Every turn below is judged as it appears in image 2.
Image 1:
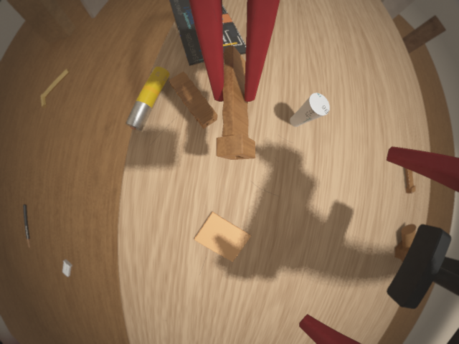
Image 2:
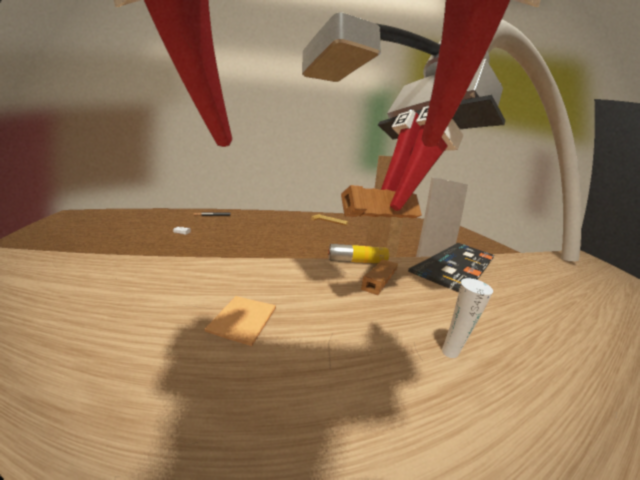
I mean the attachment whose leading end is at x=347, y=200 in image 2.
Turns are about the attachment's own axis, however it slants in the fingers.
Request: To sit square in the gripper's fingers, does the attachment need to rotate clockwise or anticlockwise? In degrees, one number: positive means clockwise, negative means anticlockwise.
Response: 27
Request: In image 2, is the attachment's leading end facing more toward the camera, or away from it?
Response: Toward
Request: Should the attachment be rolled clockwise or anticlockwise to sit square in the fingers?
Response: Clockwise
